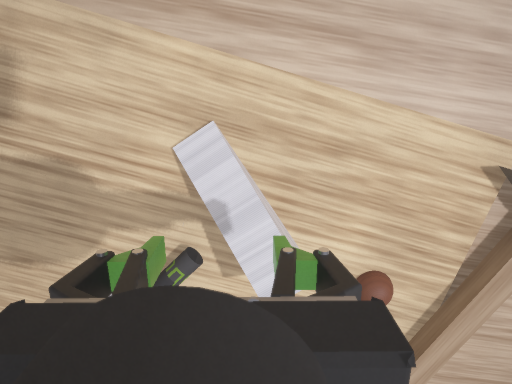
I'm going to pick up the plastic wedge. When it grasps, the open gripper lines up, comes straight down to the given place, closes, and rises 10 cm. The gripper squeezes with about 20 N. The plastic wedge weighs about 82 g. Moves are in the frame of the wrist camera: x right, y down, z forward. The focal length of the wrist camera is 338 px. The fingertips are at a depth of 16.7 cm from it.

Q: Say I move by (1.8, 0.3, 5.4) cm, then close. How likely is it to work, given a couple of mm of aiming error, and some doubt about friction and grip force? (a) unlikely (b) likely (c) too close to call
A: c

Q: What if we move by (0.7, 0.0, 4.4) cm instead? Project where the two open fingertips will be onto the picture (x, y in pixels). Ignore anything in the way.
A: (195, 237) and (280, 236)

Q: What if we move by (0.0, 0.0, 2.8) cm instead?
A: (178, 240) and (270, 240)

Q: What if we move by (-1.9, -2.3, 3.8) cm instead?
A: (151, 199) and (239, 199)
